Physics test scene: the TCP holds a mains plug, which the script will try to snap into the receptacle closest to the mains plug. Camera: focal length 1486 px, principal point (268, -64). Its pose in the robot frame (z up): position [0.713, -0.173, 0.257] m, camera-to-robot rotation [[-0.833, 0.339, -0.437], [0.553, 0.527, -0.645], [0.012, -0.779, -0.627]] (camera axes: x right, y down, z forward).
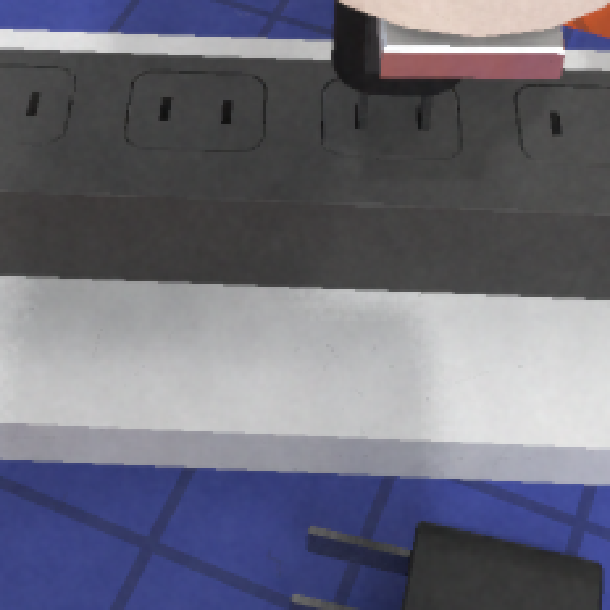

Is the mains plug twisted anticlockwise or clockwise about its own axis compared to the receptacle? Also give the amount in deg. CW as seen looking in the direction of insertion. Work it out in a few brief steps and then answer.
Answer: Across its bottom, its midline runs from (358, 118) to (427, 119)
Matched to the receptacle, that would run from (358, 118) to (427, 120)
So it's rolled about 2° anticlockwise
Answer: 2° anticlockwise

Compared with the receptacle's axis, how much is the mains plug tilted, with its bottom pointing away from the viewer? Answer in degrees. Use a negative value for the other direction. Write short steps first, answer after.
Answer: If it were straight, the mains plug would be seen about 44° from end-on
It's seen about 38° from end-on
Its upper end leans 44 - 38 = 6° toward the viewer, so its bottom points away from the viewer
Answer: 6

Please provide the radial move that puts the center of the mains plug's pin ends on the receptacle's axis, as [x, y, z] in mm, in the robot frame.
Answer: [-0.3, -1.0, 0.0]

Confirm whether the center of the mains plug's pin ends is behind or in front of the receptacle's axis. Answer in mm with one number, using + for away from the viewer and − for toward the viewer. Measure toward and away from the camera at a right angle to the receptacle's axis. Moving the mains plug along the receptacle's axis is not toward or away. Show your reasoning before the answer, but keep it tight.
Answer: Bottom at (392, 119), receptacle at (390, 117)
Gap along the axis ≈ 0.5 mm
Pushed straight in, it lands at (392, 121)
Its miss has a component of 3.4 px toward the viewer
Scale that way ≈ 3.51 px/mm
Offset = 3.4 / 3.51 = 1.0 mm
Answer: -1.0

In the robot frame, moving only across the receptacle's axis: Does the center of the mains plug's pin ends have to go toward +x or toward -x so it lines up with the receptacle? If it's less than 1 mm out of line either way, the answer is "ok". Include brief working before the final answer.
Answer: Move to the right ≈ -0.4 mm, along [-0.75, 0.66, 0.00]
Move away from the viewer ≈ 1.0 mm, along [-0.66, -0.75, 0.00]
x: -0.4 × -0.75 + 1.0 × -0.66 = -0.4 mm
Answer: ok

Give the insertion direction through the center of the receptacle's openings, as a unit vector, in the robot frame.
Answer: [0.00, 0.00, -1.00]

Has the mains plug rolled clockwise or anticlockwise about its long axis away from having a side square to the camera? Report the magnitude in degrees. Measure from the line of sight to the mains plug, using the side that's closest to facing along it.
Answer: 7° anticlockwise
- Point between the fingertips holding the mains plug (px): (406, 16)
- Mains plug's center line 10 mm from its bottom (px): (395, 88)
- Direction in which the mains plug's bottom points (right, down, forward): [0.00, 0.71, 0.71]
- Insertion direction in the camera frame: [-0.01, 0.78, 0.63]
